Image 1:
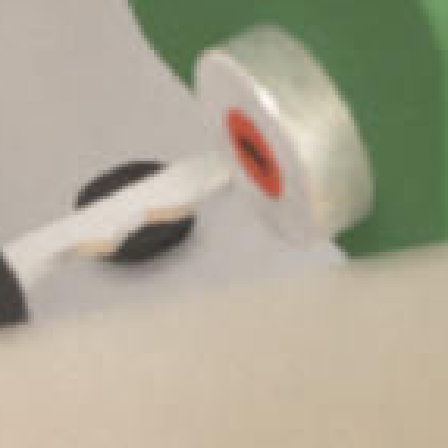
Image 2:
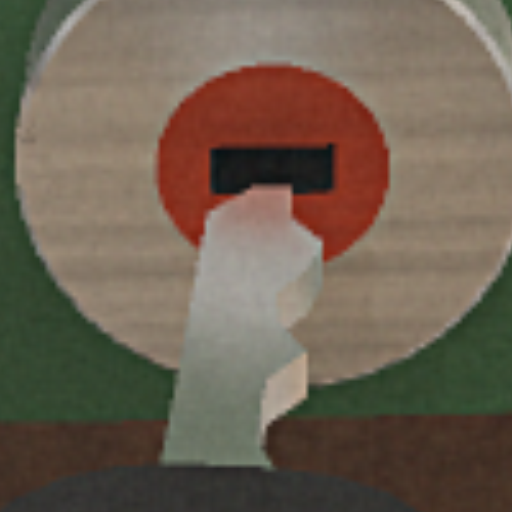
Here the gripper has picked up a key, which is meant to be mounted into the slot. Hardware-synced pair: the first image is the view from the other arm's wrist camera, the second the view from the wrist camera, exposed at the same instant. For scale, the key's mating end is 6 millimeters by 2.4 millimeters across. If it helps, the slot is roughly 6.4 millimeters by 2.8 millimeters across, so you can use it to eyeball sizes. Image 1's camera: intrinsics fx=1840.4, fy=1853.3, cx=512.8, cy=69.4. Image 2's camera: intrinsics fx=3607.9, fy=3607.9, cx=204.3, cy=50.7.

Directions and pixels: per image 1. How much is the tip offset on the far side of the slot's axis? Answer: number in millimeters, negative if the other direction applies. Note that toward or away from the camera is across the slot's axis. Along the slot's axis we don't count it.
0.0

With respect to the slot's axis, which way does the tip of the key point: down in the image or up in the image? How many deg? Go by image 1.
Down, 3°

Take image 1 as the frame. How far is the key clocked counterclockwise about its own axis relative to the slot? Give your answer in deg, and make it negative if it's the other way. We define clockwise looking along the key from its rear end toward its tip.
-2

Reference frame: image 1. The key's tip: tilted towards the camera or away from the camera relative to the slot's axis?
Towards
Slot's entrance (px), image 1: (254, 153)
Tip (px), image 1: (224, 170)
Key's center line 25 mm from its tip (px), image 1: (30, 265)
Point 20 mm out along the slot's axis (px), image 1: (107, 234)
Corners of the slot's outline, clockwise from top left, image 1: (238, 129), (268, 161), (270, 177), (240, 145)
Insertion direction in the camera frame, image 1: [0.77, -0.44, 0.45]
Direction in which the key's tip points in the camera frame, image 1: [0.81, -0.40, 0.42]
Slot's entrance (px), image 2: (272, 169)
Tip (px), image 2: (272, 208)
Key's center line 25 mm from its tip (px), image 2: (232, 472)
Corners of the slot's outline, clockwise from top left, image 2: (209, 146), (334, 144), (335, 192), (211, 195)
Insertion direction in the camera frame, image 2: [0.03, -0.43, 0.90]
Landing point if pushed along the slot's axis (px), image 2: (273, 170)
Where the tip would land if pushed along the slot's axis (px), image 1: (254, 153)
